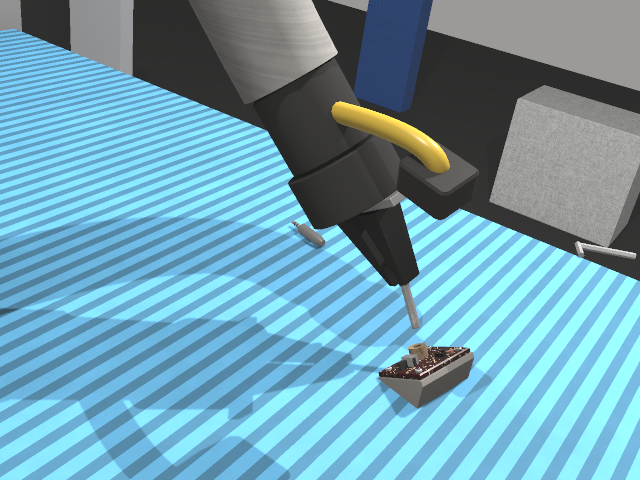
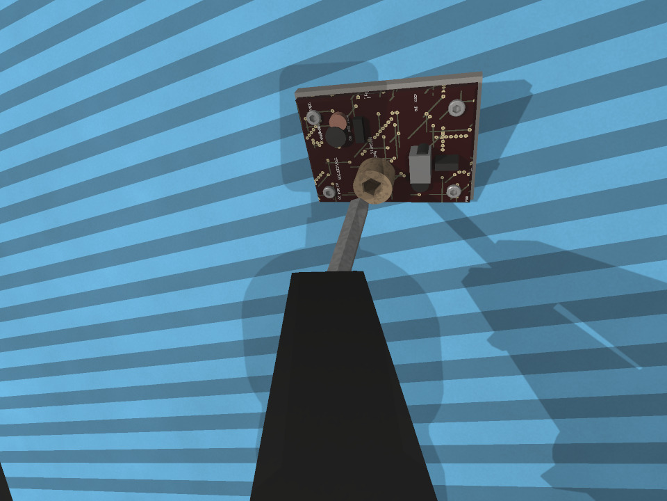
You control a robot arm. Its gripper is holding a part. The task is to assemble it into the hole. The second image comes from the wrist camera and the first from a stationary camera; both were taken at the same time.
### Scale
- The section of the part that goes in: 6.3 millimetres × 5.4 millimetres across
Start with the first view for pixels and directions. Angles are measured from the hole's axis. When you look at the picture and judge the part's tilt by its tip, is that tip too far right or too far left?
The tip is too far right.

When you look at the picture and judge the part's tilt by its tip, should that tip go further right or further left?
The tip should go further left.

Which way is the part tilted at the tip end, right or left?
Right

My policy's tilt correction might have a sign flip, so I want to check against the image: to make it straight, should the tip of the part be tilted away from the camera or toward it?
The tip should be tilted away from the camera.

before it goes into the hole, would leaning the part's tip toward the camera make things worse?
yes

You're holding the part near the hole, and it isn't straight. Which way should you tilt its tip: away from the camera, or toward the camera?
away

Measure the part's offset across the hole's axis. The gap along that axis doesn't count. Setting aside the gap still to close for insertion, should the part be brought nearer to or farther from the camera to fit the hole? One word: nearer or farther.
farther

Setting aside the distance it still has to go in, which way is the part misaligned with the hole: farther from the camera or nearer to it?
Nearer

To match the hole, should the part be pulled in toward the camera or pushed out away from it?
Pushed out

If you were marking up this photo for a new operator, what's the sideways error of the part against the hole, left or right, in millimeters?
Right, 2.7 mm

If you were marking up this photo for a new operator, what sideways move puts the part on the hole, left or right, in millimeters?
Left, 2.7 mm

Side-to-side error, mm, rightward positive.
2.7 mm
